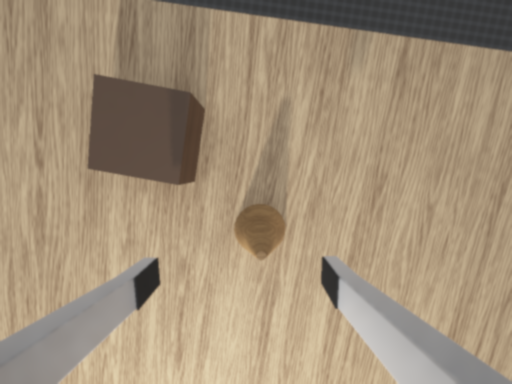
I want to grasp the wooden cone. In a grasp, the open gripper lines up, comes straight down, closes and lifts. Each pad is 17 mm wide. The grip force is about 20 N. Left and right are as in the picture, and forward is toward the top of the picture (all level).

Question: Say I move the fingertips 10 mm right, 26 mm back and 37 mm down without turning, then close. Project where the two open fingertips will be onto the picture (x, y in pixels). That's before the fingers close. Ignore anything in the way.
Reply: (198, 275) and (315, 274)

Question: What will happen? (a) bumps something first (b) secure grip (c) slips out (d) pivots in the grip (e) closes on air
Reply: e
